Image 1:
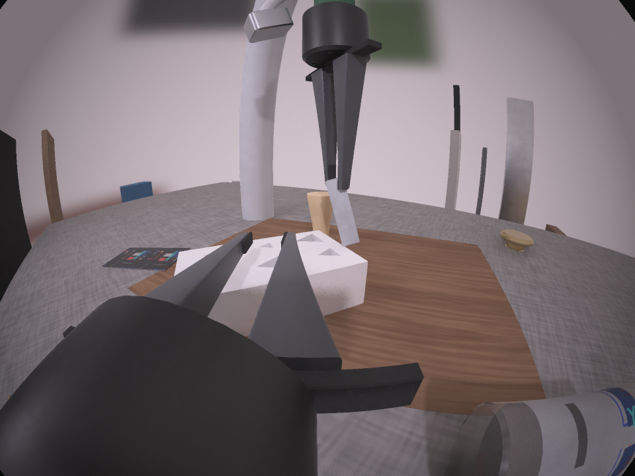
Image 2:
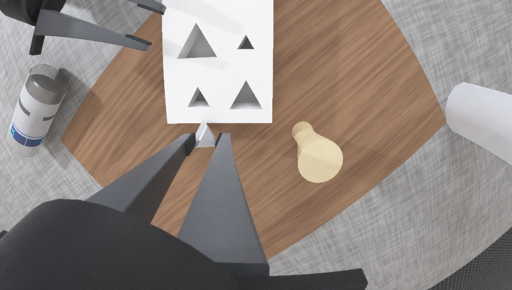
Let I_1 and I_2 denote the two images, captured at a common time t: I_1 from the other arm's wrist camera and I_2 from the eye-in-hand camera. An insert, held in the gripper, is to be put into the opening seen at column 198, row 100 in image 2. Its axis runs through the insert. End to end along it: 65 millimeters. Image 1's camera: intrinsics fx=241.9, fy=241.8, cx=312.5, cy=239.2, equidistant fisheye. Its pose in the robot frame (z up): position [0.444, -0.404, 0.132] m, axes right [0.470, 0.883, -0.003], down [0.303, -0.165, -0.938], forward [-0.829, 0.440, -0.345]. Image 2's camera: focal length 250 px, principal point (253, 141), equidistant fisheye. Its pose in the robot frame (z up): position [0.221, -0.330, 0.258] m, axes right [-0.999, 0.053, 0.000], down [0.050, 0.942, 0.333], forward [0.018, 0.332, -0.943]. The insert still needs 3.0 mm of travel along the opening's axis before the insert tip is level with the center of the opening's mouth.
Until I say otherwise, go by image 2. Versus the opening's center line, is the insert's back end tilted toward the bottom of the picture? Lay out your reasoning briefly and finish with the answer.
Tip at (203, 129)
50 mm back along its center line: (206, 136)
If it were straight, that would be at (190, 150)
The difference has a component of 12.5 px toward the top of the picture
At about 1.35 px/mm, that's 12.5 / 1.35 = 9.3 mm
Its back end leans asin(9.3 / 50) = 11° that way, so its tip points toward the bottom of the picture
=> No
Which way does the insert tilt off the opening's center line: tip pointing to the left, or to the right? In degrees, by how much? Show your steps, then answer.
Tip at (203, 129)
50 mm back along its center line: (206, 136)
If it were straight, that would be at (190, 150)
The difference has a component of 15.9 px to the right
At about 1.38 px/mm, that's 15.9 / 1.38 = 11.5 mm
Its back end leans asin(11.5 / 50) = 13° that way, so its tip points to the left
=> Left, 13 degrees
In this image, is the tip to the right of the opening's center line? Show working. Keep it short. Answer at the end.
Tip at (203, 129), opening at (198, 100)
Gap along the axis ≈ 3.0 mm
Pushed straight in, it lands at (204, 128)
Its miss has a component of 4.5 px to the right
Scale that way ≈ 1.09 px/mm
Offset = 4.5 / 1.09 = 4.1 mm
=> Yes
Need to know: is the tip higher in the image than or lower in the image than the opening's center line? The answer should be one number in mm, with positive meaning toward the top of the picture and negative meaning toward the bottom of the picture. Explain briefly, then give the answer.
Tip at (203, 129), opening at (198, 100)
Gap along the axis ≈ 3.0 mm
Pushed straight in, it lands at (204, 128)
Its miss has a component of 28.6 px toward the bottom of the picture
Scale that way ≈ 1.09 px/mm
Offset = 28.6 / 1.09 = 26.2 mm
=> -26.2
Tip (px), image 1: (351, 243)
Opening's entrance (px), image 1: (329, 252)
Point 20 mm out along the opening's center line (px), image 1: (330, 232)
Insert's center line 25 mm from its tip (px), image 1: (344, 219)
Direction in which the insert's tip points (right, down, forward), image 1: [0.27, 0.94, 0.21]
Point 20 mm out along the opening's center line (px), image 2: (193, 104)
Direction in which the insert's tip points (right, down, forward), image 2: [-0.23, -0.14, 0.96]
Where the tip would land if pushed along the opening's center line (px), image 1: (350, 246)
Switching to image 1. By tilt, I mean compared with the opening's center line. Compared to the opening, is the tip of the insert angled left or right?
Right.
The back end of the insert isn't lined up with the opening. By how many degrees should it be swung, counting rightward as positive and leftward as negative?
+16°
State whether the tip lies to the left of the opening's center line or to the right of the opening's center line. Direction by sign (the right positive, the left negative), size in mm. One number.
+20.0
